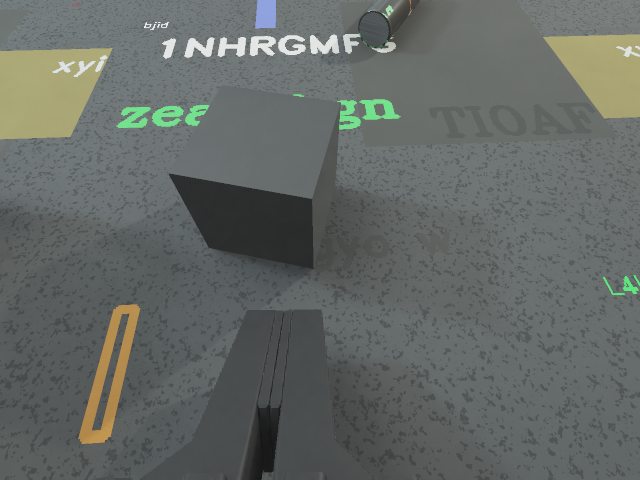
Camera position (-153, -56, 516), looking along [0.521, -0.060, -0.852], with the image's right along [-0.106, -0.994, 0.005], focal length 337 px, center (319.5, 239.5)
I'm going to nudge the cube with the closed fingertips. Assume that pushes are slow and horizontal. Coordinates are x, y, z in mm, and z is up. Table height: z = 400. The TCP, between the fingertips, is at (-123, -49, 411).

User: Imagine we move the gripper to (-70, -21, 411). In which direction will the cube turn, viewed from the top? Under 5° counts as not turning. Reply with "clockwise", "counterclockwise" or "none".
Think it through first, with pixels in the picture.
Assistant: The push goes from (285, 337) to (207, 208).
In the picture, it goes mostly up.
The center of mass is at (269, 180). Projected to the push's height, it's at (272, 198).
The push's line passes left of the center of mass.
Pushing up, left of the center of mass, turns it clockwise.
Answer: clockwise
